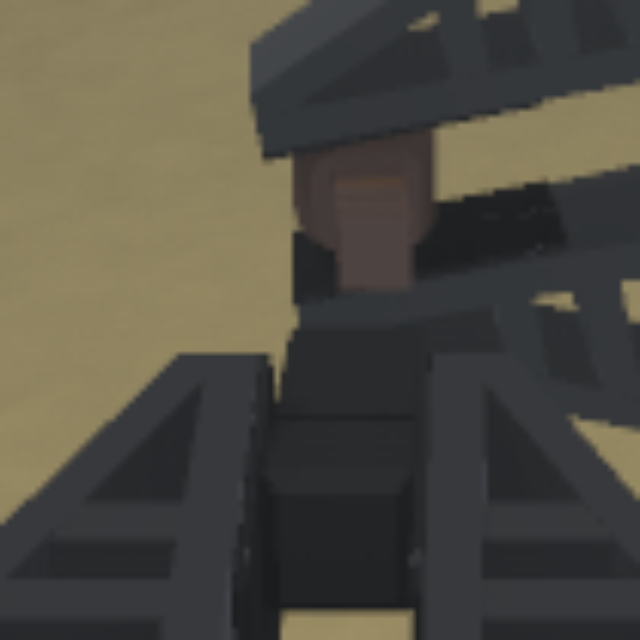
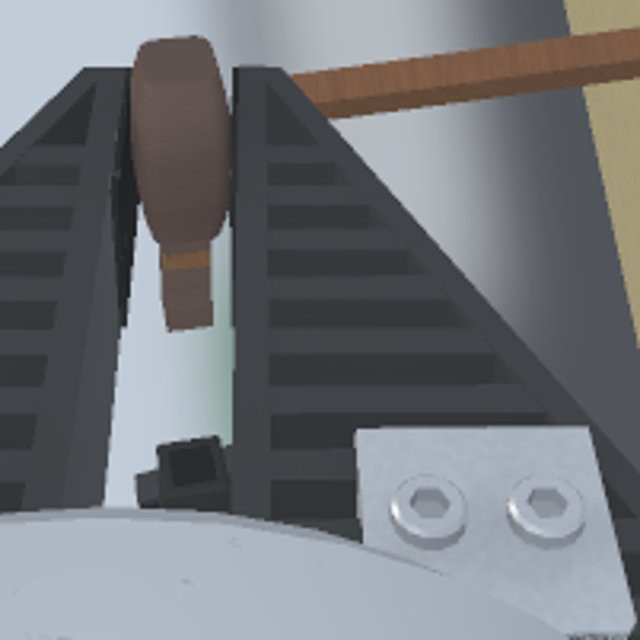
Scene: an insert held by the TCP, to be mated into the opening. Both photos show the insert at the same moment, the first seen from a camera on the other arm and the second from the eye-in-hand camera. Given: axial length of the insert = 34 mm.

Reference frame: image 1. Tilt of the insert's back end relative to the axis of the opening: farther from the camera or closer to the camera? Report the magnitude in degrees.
Farther, 1°
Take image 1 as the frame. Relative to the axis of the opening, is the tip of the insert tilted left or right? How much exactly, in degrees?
Right, 4°
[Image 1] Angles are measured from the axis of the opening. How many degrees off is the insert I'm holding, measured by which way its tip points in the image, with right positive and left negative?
4°
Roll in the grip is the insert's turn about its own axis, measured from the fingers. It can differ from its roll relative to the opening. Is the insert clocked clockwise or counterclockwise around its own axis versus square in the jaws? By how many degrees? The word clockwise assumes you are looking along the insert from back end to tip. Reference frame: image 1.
Counterclockwise, 11°
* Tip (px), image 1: (375, 255)
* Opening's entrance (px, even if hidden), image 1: (357, 388)
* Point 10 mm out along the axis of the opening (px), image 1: (364, 334)
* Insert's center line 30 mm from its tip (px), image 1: (361, 147)
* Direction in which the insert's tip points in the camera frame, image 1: [0.07, 0.28, -0.96]
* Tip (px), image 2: (187, 314)
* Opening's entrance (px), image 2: (192, 464)
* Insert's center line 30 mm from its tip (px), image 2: (179, 93)
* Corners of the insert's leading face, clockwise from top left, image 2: (161, 301), (205, 295), (213, 327), (167, 333)
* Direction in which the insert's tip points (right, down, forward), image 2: [0.00, 0.84, 0.54]
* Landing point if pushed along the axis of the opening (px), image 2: (192, 464)
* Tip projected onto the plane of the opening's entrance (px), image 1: (358, 388)
